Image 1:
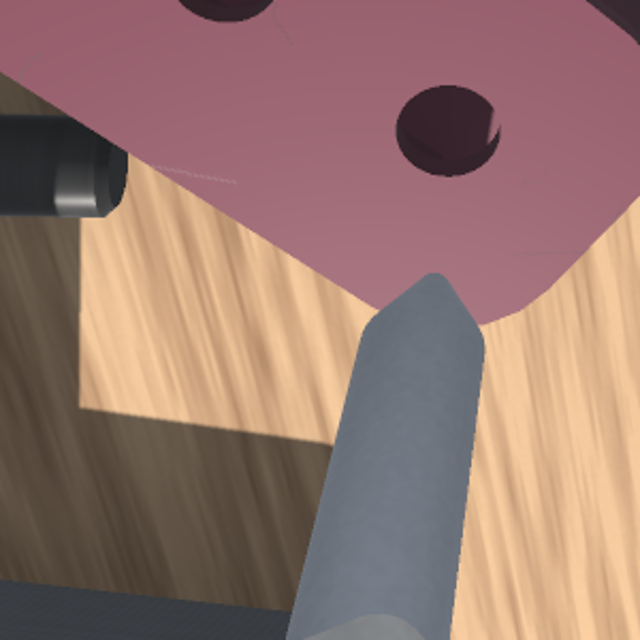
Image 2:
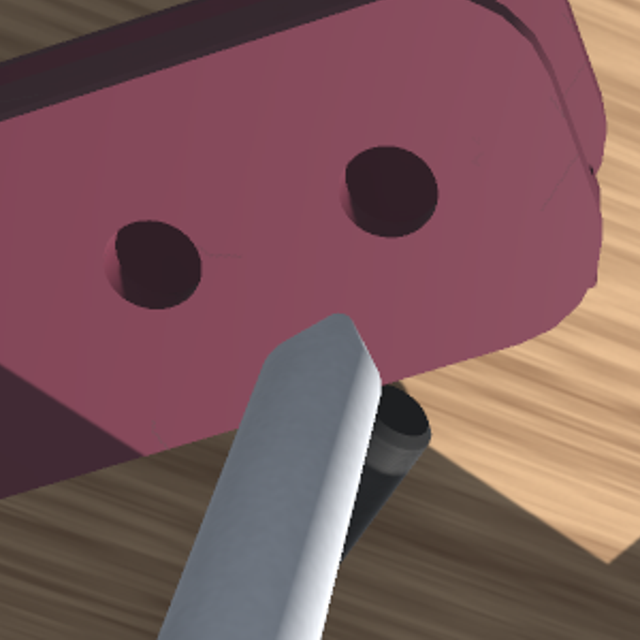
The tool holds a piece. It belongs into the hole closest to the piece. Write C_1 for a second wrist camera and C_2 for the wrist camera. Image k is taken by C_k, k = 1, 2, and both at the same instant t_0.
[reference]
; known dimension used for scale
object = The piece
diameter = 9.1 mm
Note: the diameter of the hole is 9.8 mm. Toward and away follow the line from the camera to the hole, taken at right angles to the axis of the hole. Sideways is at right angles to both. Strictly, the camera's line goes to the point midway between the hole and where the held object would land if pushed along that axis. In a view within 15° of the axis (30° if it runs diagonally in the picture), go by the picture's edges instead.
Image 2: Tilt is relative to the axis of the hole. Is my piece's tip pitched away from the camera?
No.

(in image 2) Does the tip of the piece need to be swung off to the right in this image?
Yes.

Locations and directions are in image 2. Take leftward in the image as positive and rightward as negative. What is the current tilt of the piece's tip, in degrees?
2°
